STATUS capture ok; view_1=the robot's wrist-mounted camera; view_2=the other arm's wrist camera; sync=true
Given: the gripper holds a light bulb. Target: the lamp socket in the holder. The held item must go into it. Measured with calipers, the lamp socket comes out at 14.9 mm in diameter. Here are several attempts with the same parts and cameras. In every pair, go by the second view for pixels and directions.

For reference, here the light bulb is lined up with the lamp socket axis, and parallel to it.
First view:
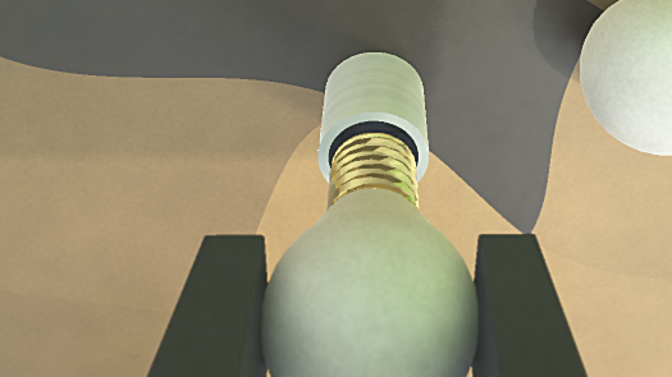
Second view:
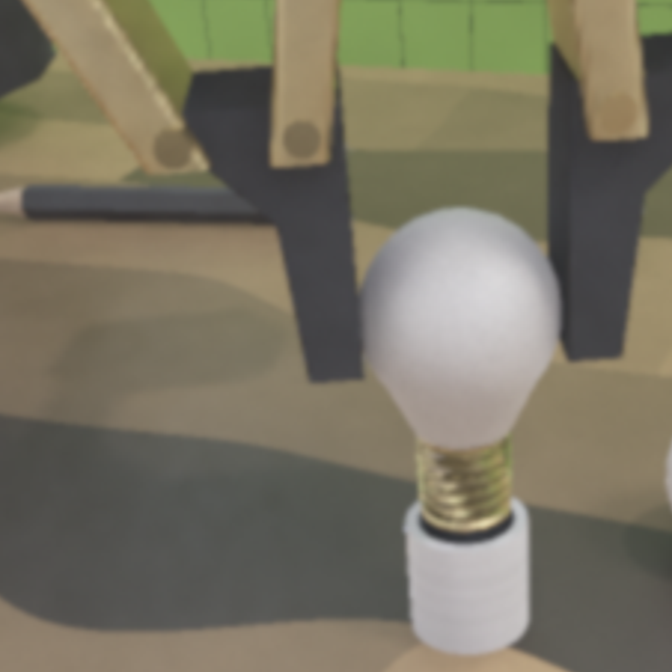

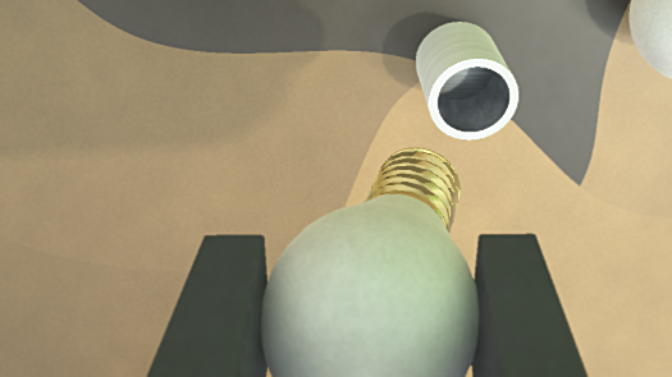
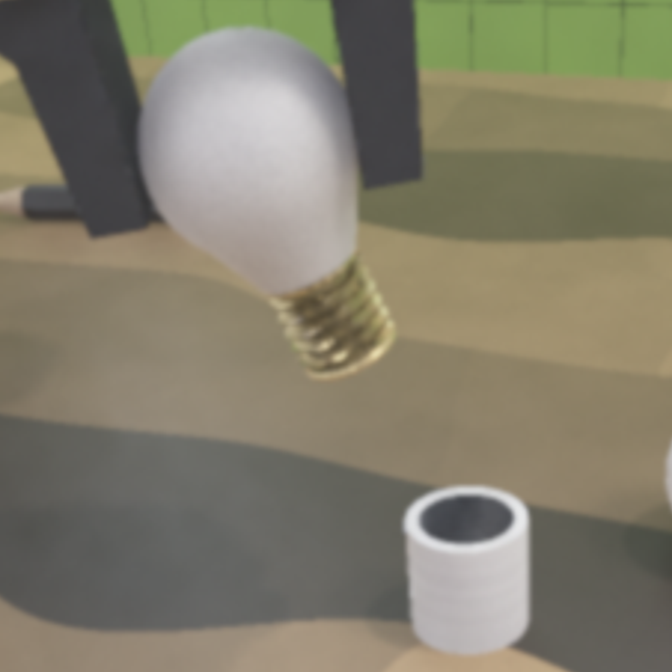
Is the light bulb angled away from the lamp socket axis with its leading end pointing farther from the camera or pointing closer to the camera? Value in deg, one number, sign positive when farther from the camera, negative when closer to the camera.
0
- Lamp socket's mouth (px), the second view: (466, 518)
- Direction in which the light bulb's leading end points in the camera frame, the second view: [0.40, 0.73, 0.55]
